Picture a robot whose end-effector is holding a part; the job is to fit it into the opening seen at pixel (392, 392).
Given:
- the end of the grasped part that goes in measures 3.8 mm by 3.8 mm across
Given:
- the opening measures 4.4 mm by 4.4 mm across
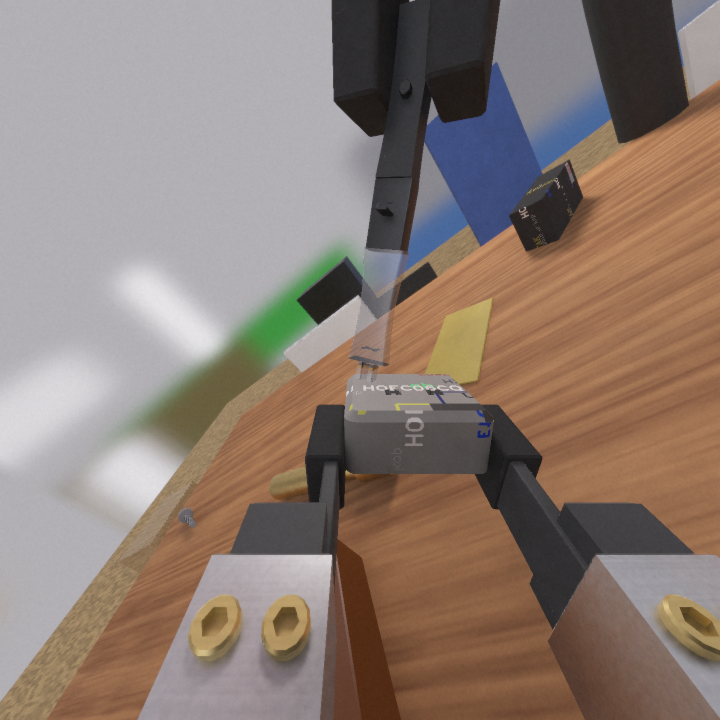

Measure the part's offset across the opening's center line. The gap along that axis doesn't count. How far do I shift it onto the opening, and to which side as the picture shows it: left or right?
7.0 mm to the right

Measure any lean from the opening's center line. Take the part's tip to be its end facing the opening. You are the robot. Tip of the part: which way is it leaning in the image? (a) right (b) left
b

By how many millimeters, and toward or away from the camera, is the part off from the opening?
11.0 mm toward the camera.

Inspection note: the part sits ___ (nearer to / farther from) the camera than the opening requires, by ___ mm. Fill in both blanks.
Nearer to, 11.0 mm

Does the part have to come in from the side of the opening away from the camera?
No
